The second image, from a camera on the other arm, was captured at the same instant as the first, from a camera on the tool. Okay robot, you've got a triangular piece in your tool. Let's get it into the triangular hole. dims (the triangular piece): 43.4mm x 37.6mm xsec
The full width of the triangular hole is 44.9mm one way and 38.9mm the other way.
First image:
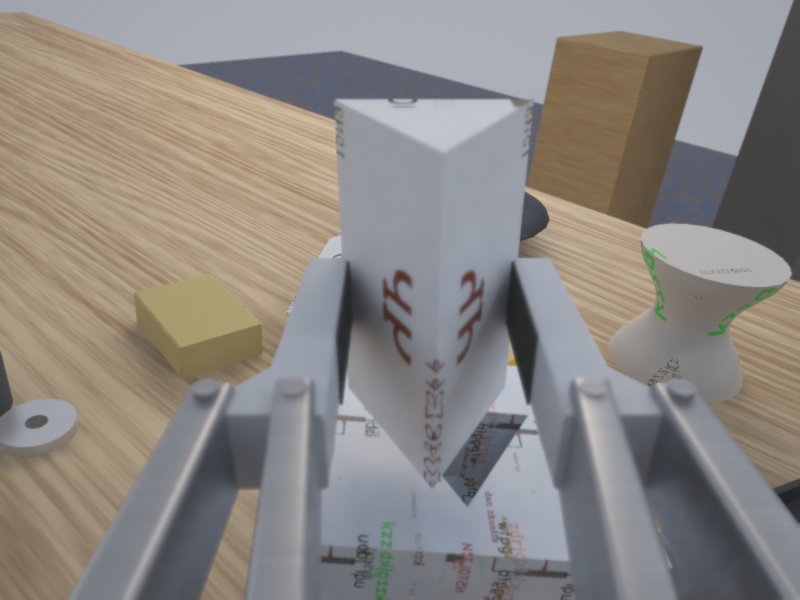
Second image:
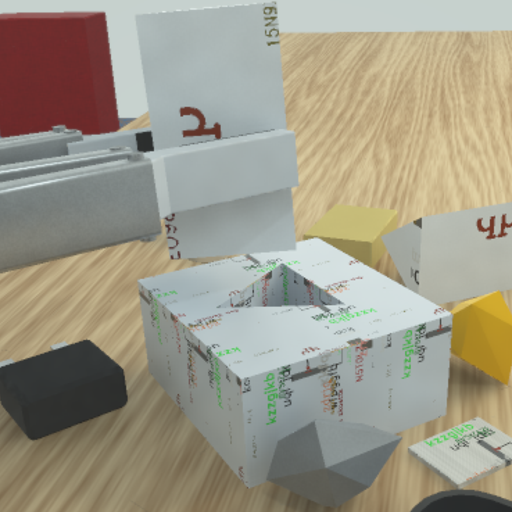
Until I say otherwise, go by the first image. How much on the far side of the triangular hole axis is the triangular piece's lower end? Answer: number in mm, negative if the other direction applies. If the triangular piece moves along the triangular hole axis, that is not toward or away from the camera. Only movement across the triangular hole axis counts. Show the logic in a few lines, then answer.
The first image: bottom at (428, 416), triangular hole at (459, 438)
The second image: bottom at (235, 244), triangular hole at (281, 290)
Let g be the gap along the axis, d the offset away from the first image's camera, and s the offset to the right in the first image
s ≈ -9.4 mm
In the first image it looks 3.7 mm out along the axis: 0.76 g + 0.65 d + 0.02 s = 3.7
In the second image it looks -15.6 mm across the axis (right is positive): 0.95 d + 0.32 s = -15.6
Solving: g = 16.5 mm, d = -13.3 mm
So: -13.3
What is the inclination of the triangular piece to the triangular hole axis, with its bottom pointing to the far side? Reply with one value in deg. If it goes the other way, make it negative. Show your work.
If it were straight, the triangular piece would be seen about 51° from end-on
It's seen about 50° from end-on
Its top leans 51 - 50 = 1° to the near side, so its bottom points to the far side
So: 1
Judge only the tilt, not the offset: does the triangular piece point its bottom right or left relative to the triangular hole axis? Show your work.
Bottom at (428, 416)
50 mm back along its center line: (433, 242)
If it were straight, that would be at (454, 242)
The difference has a component of 21.2 px left
At about 4.5 px/mm, that's 21.2 / 4.5 = 4.7 mm
Its top leans asin(4.7 / 50) = 5° that way, so its bottom points right
So: Right
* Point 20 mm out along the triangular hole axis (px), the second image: (279, 238)
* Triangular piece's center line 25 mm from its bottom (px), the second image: (227, 174)
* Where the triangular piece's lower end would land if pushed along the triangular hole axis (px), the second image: (238, 287)
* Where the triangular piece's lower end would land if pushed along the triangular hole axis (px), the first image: (421, 464)
